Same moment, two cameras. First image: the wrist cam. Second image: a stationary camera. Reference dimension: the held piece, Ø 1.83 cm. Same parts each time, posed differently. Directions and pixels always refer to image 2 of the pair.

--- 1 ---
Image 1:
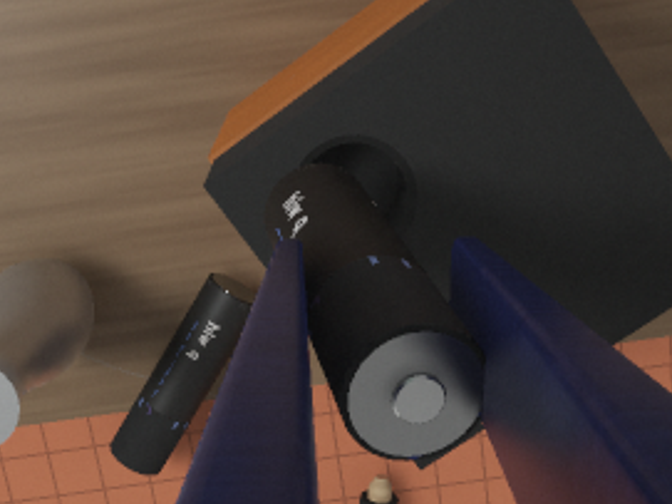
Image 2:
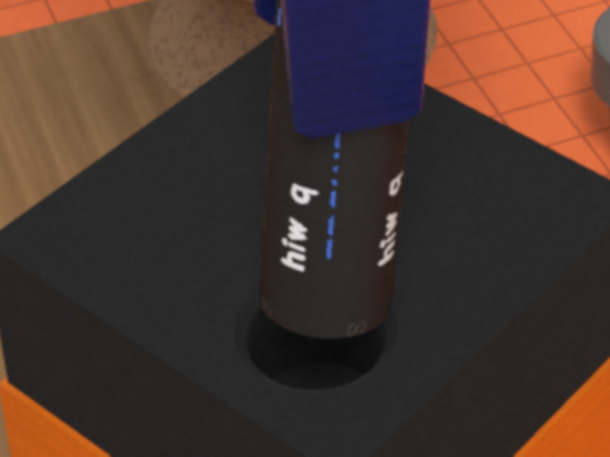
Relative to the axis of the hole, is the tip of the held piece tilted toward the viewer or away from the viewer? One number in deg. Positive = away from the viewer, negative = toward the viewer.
-10

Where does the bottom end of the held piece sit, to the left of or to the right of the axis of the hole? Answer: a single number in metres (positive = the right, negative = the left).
0.0014

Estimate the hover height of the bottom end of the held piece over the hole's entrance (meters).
0.0129 m

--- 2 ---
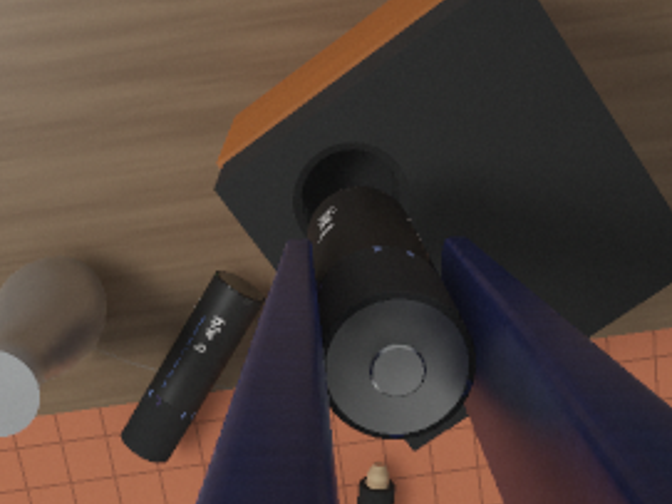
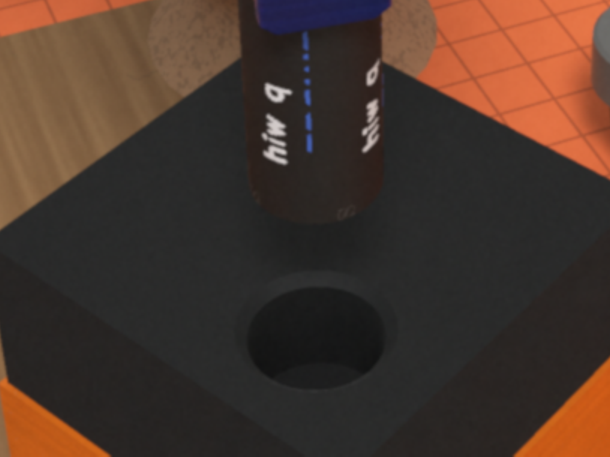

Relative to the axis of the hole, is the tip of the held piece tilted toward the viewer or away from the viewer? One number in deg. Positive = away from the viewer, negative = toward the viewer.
0

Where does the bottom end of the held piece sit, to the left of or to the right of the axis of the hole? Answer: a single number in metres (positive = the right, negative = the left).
0.0008

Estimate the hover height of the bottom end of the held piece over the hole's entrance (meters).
0.0291 m

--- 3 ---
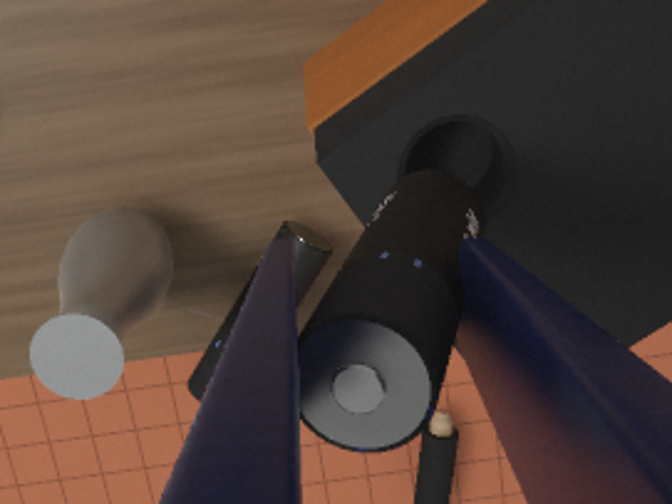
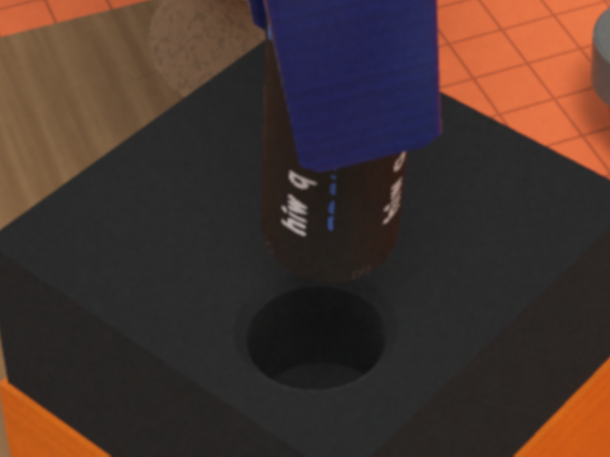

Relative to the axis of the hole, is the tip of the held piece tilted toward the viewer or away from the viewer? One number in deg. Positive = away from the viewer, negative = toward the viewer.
14

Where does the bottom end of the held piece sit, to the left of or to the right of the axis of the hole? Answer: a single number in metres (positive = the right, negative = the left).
0.0024

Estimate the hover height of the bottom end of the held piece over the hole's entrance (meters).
0.0282 m

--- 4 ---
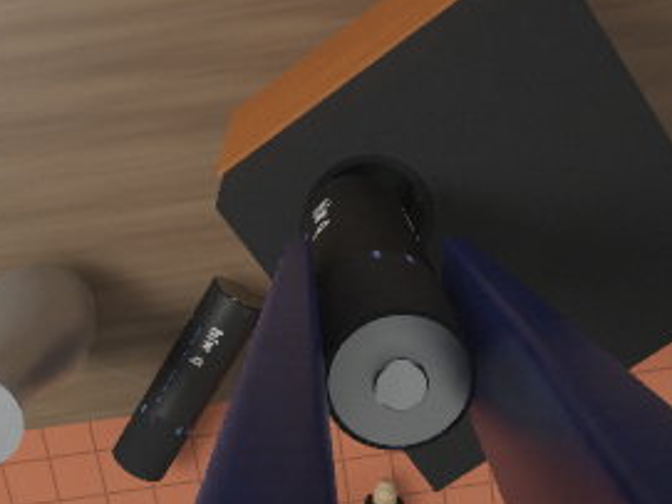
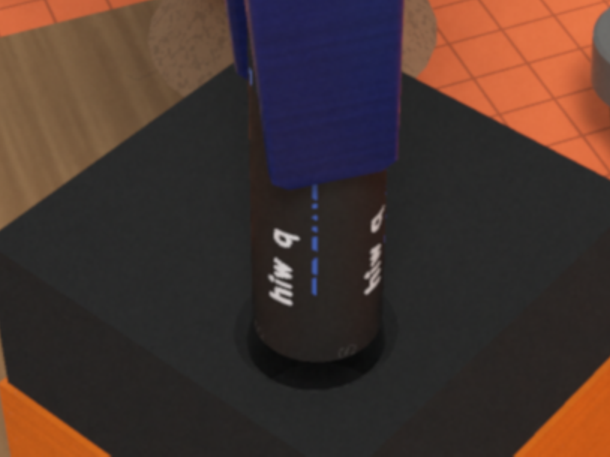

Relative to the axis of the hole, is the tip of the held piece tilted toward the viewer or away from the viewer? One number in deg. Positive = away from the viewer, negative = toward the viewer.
-1

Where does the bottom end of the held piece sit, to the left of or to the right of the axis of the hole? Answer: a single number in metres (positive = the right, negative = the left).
0.0003

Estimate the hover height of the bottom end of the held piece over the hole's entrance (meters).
0.0062 m

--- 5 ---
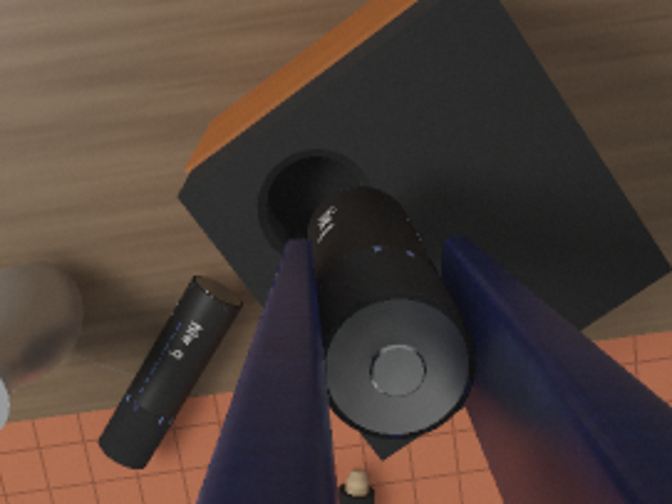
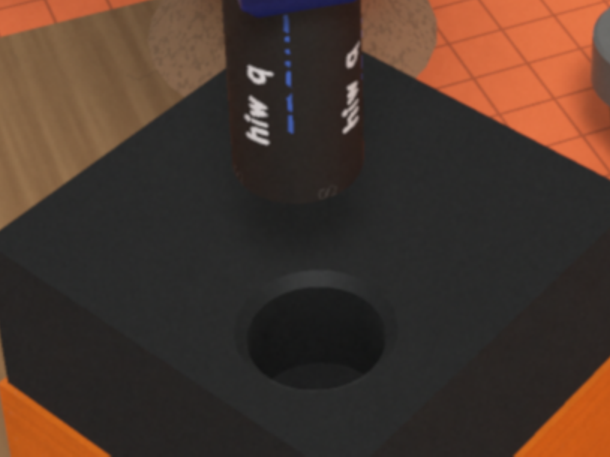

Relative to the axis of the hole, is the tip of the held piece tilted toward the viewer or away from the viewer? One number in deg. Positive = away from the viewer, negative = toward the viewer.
0

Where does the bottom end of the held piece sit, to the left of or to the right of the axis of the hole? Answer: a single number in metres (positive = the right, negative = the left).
-0.0016

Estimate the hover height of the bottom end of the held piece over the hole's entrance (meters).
0.0266 m

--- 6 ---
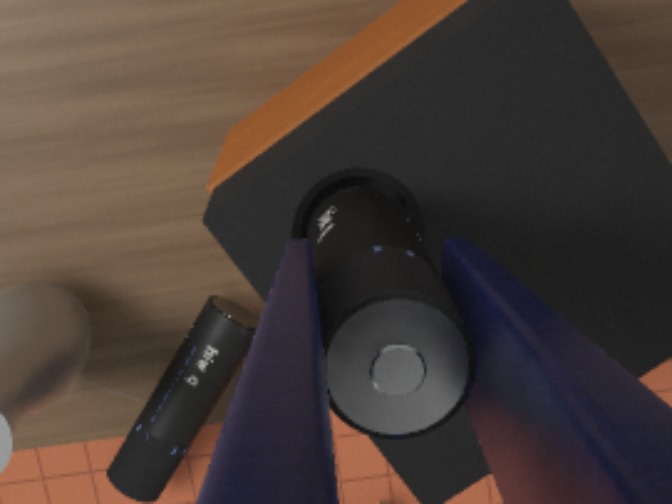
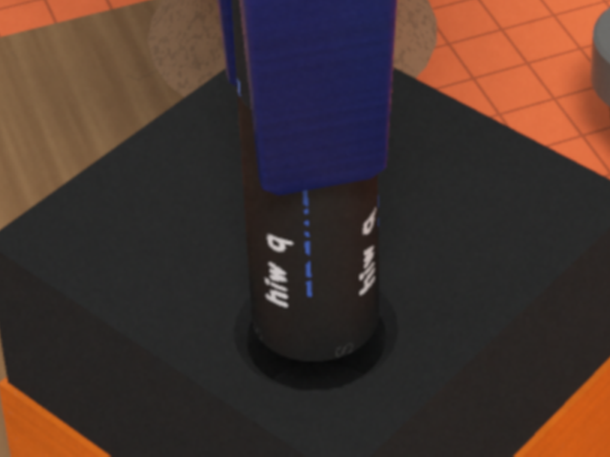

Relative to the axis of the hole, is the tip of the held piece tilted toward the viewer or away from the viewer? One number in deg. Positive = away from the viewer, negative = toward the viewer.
0

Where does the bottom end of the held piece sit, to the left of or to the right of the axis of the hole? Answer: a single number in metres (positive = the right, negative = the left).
0.0000

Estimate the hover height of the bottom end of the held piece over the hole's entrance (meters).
0.0028 m
